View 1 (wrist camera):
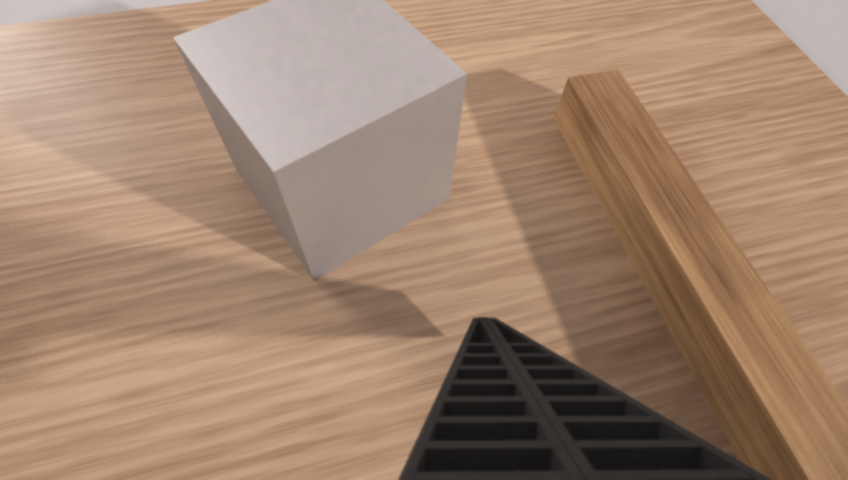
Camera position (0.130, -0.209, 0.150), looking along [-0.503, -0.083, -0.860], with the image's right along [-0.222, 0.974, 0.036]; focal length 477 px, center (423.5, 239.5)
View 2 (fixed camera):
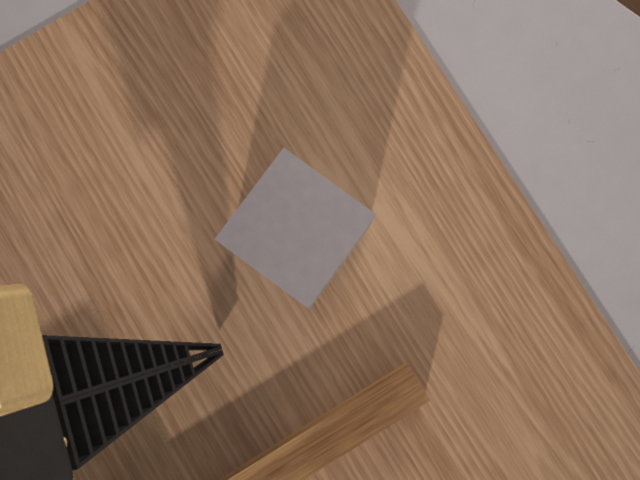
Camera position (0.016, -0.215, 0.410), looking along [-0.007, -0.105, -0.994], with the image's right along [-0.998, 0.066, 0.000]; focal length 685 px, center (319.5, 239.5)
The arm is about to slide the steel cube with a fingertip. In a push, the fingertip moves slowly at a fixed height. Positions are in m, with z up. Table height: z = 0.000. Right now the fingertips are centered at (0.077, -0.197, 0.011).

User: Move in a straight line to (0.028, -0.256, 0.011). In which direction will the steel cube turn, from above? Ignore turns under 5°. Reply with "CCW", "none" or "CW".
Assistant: none

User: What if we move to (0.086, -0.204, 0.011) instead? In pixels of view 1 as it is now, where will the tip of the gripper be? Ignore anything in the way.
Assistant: (453, 355)

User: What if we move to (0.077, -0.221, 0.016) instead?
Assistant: (405, 310)

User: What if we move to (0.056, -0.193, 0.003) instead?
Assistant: (501, 287)

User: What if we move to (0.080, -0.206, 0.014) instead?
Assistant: (452, 333)
